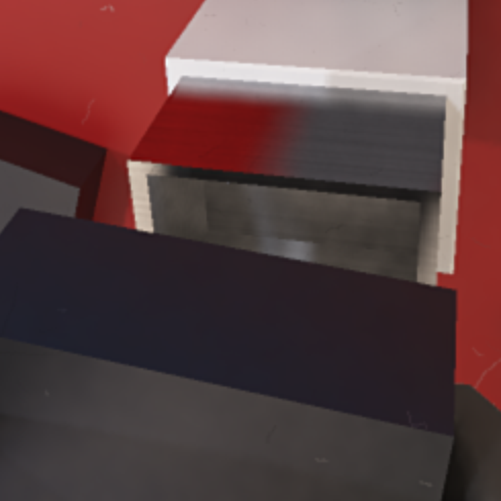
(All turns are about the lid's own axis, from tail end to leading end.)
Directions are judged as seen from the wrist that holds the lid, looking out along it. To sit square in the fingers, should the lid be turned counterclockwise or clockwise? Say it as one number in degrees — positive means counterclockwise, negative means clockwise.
-1
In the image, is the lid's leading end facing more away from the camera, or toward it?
Away
